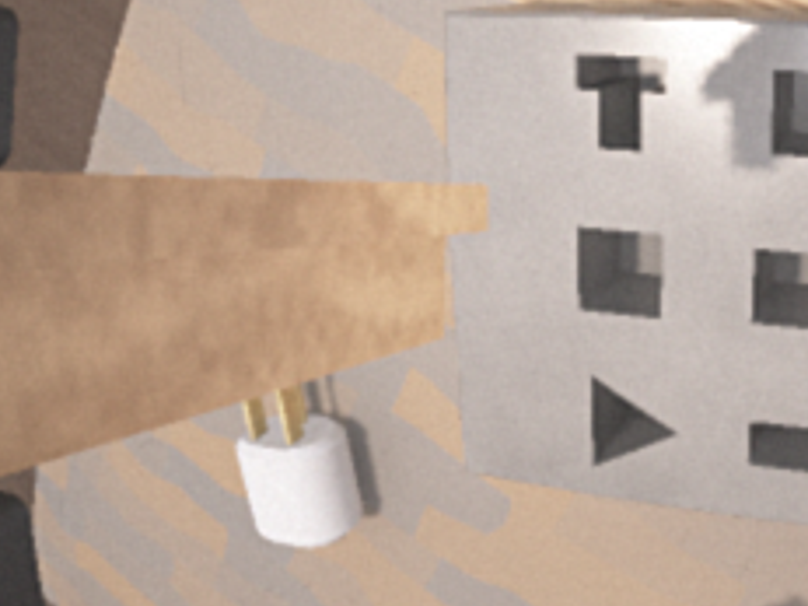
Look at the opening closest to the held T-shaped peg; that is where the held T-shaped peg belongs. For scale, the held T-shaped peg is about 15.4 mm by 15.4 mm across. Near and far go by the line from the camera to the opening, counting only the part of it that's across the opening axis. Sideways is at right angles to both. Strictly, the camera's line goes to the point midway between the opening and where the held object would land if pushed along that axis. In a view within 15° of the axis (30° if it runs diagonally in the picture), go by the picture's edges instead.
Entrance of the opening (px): (620, 103)
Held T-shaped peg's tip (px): (416, 259)
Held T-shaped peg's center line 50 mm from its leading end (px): (44, 309)
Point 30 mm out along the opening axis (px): (559, 129)
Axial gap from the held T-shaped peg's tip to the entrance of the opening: 86.4 mm
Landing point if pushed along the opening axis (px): (654, 126)
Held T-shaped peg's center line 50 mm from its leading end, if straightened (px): (42, 483)
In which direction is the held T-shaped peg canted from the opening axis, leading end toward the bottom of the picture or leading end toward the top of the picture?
Down
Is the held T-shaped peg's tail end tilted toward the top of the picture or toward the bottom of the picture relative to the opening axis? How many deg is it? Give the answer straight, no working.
Up, 10.2°
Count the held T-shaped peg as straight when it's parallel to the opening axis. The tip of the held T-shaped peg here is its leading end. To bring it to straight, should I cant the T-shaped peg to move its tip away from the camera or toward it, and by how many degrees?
Tip toward the camera, 8.6°
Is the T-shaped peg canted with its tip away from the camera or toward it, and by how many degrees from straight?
Tip away from the camera, 8.6°
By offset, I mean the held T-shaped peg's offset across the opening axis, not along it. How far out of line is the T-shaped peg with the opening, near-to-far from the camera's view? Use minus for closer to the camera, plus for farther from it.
-4.1 mm
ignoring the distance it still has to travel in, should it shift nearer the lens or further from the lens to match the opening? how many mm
further from the lens, 4.1 mm
